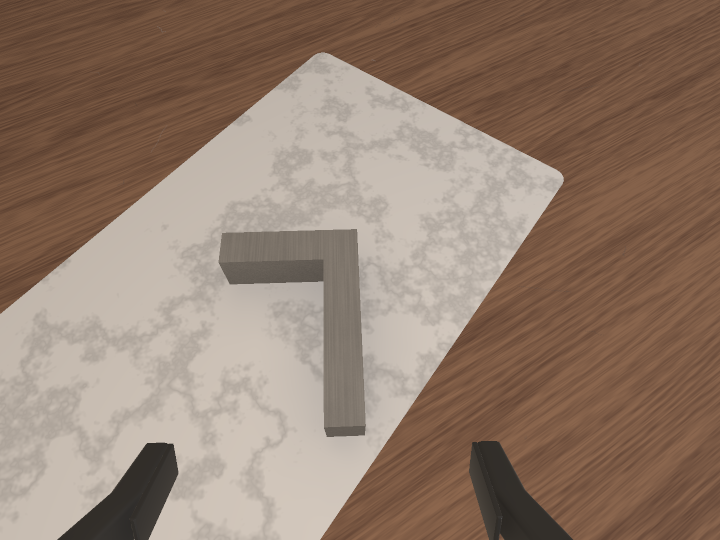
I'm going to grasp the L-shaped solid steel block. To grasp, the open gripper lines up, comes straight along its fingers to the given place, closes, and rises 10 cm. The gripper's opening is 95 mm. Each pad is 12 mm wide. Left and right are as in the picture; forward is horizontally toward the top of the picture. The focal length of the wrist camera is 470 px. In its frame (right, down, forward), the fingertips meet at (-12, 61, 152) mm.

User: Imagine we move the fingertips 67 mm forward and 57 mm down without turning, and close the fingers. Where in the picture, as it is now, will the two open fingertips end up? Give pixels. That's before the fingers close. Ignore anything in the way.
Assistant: (239, 328) and (430, 328)

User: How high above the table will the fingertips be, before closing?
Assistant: 35 mm

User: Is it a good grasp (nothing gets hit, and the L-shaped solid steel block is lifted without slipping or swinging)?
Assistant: No.
